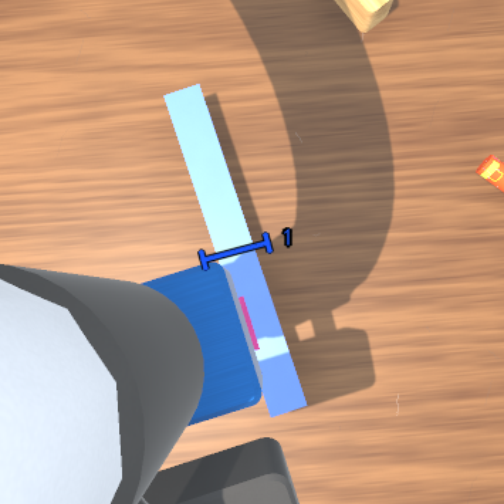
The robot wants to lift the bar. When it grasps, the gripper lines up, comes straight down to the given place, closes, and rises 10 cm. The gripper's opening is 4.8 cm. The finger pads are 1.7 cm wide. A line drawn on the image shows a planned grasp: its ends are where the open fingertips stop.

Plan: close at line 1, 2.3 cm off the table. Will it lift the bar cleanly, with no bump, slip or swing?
Yes
